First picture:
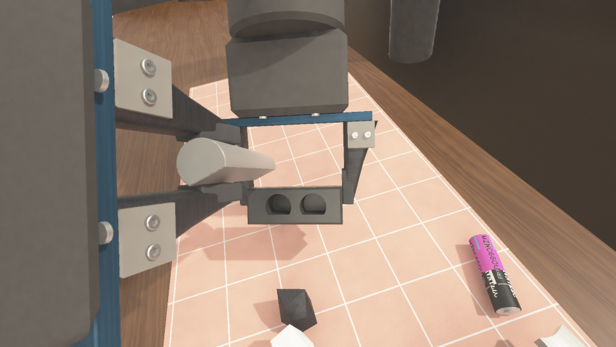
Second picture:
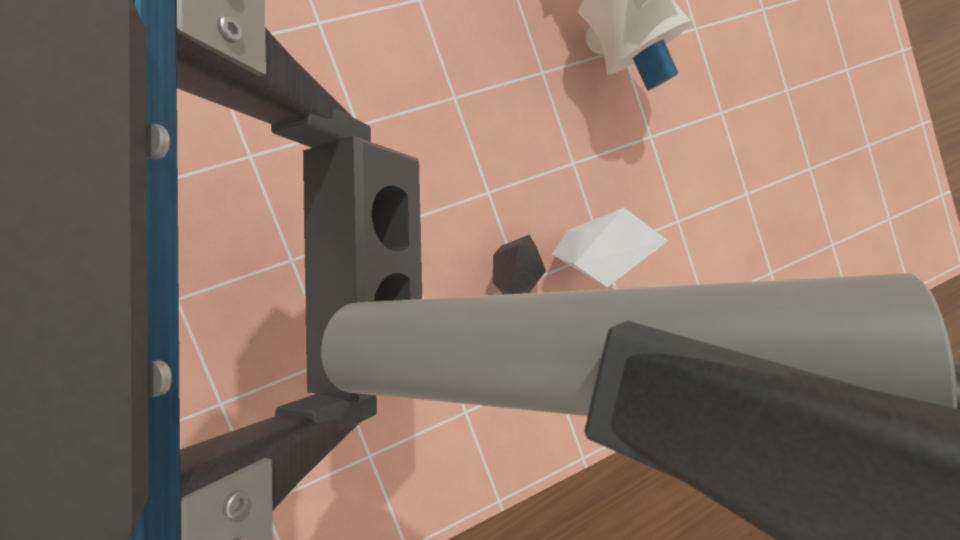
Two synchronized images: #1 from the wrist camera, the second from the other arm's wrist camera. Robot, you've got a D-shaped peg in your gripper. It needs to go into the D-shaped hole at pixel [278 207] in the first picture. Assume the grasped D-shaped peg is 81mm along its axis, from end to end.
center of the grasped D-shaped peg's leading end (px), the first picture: (262, 167)
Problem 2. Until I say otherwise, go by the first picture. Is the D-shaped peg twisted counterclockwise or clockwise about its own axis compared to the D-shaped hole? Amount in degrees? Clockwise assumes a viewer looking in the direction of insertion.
26 degrees counterclockwise
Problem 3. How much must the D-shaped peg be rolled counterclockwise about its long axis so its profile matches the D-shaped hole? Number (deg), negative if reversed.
-26
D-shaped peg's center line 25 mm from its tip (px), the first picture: (250, 166)
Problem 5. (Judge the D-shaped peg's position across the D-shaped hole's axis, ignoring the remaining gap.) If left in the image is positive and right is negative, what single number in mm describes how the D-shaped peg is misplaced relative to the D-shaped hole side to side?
+7 mm
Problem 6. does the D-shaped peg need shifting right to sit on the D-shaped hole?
yes
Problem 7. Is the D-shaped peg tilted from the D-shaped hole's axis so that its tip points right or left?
left
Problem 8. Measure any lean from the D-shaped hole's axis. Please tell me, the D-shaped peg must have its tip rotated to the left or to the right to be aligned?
To the right.
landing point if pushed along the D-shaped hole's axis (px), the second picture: (313, 343)
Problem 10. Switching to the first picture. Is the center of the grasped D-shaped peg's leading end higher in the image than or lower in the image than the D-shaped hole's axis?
higher
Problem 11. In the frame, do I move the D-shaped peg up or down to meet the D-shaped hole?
down
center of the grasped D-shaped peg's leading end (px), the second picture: (357, 346)
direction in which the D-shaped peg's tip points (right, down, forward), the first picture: [0.09, -0.01, 1.00]
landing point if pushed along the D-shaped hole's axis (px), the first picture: (267, 167)
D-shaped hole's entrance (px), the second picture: (397, 306)
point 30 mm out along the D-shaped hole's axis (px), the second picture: (495, 306)
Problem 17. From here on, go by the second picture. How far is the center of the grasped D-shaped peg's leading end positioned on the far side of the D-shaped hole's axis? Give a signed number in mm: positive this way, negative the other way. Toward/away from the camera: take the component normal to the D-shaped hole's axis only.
-26
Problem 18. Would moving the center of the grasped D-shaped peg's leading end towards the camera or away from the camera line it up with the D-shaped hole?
away
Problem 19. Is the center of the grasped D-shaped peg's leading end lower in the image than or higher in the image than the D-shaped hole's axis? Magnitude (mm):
10 mm lower
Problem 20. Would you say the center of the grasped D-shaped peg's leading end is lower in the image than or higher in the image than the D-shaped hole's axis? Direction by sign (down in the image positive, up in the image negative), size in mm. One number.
10
